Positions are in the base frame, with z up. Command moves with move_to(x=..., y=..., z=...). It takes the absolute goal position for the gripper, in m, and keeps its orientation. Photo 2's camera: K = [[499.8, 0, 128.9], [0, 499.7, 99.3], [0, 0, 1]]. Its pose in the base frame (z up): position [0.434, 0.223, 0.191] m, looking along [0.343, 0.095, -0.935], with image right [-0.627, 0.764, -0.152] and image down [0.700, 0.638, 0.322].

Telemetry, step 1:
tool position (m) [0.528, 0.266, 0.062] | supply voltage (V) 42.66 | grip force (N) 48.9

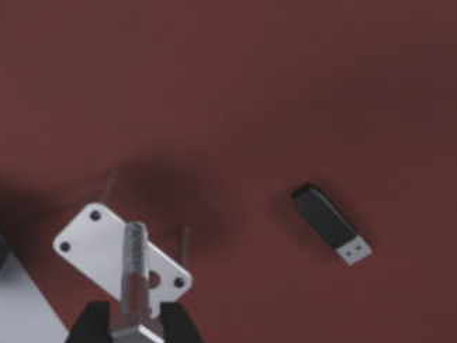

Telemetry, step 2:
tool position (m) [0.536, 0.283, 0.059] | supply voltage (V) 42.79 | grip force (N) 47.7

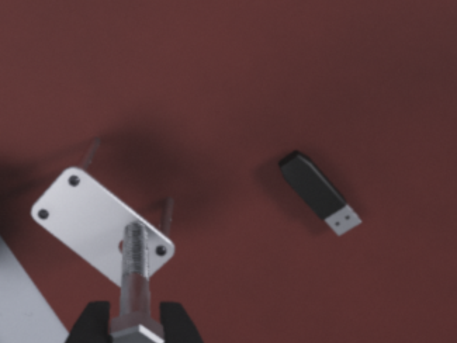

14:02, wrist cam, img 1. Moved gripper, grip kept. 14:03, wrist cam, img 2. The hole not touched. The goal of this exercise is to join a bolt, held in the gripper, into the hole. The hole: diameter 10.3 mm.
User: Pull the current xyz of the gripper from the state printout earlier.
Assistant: [0.536, 0.283, 0.059]

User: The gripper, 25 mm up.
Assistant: move_to(x=0.536, y=0.283, z=0.084)

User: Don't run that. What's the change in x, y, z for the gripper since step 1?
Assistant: [0.008, 0.017, -0.003]
